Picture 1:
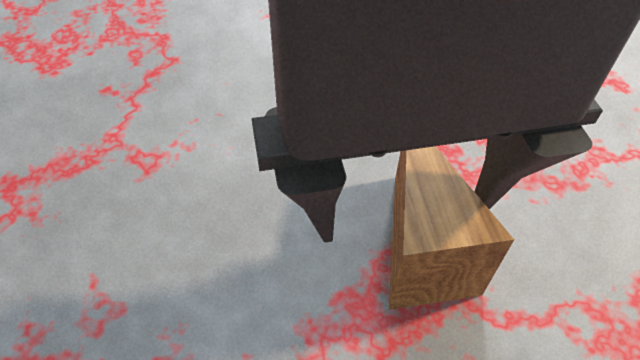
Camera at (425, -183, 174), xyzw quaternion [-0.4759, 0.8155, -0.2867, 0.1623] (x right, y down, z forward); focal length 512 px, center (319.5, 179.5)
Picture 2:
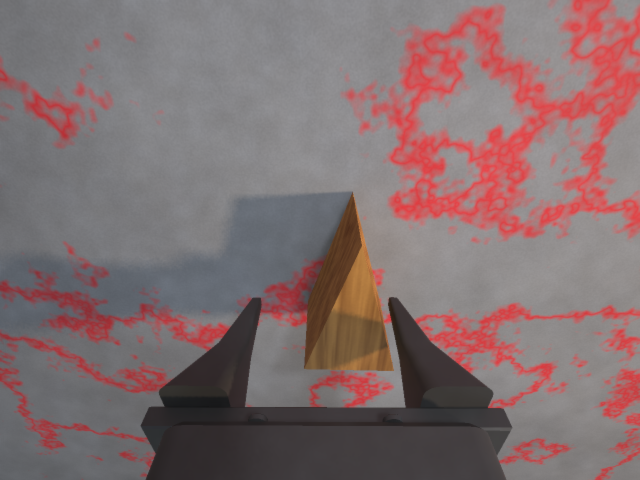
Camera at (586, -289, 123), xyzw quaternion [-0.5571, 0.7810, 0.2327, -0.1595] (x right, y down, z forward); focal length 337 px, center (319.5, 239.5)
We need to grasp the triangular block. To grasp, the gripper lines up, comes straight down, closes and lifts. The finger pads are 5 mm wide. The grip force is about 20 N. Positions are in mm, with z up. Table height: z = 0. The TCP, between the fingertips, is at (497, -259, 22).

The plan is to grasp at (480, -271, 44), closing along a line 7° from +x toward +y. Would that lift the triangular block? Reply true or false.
false
